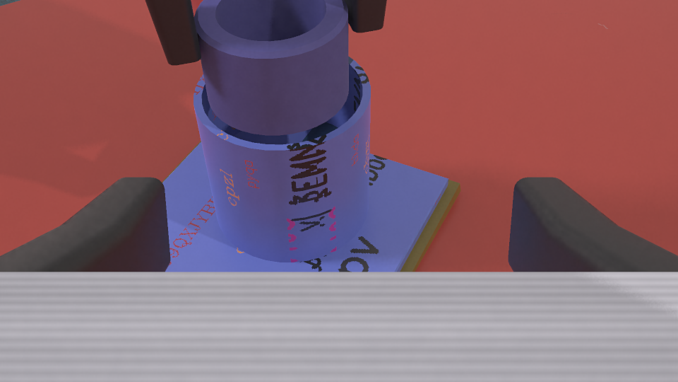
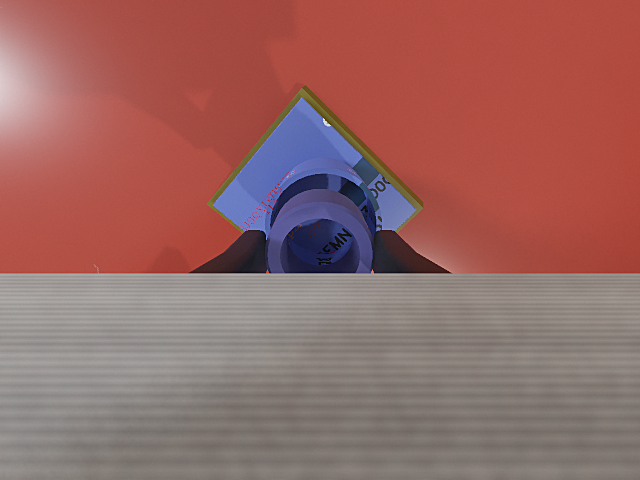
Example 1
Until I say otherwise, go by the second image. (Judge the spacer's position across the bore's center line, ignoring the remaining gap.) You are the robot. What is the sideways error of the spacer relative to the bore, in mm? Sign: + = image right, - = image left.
-1 mm
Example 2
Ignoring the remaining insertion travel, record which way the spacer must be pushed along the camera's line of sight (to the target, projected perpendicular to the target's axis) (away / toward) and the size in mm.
Toward, 2 mm
